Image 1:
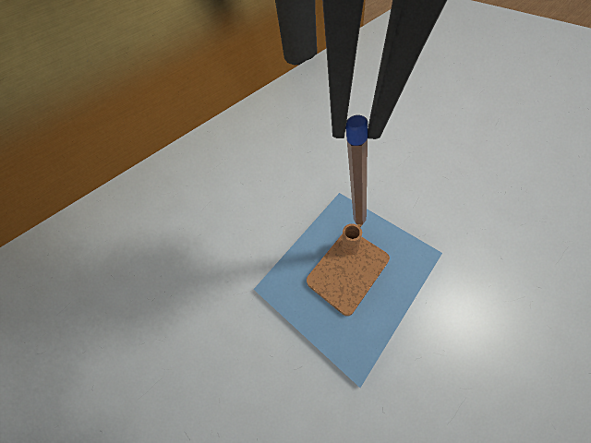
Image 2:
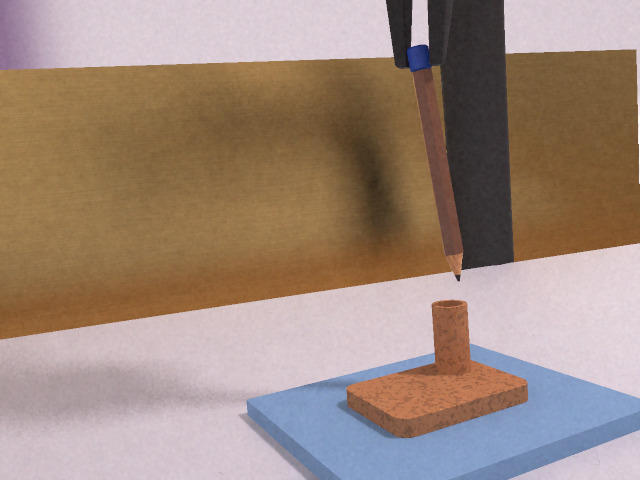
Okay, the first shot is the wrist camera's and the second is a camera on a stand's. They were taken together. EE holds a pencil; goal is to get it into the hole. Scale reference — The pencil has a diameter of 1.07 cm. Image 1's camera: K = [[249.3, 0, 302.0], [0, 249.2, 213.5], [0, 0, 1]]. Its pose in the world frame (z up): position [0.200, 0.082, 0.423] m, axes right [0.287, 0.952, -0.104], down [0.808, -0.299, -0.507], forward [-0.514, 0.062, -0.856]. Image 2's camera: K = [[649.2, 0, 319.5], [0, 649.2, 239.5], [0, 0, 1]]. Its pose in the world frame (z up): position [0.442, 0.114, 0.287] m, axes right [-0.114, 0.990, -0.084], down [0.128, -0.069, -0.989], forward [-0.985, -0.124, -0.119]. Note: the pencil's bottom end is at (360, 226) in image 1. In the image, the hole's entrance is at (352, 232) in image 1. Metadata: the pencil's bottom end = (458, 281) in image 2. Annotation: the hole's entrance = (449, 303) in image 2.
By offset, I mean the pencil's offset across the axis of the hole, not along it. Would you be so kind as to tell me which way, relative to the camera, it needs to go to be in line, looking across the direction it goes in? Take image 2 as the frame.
Away from the camera

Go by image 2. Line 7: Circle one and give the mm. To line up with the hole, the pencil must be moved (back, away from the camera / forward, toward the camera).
Back, away from the camera, 2.3 mm
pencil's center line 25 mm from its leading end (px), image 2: (450, 233)
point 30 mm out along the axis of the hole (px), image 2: (445, 246)
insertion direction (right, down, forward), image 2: [0.08, 0.99, 0.12]
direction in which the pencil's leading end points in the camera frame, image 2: [0.19, 0.98, 0.10]
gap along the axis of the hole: 12.1 mm
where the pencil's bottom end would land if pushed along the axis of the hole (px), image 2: (460, 304)
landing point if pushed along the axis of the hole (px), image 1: (358, 232)
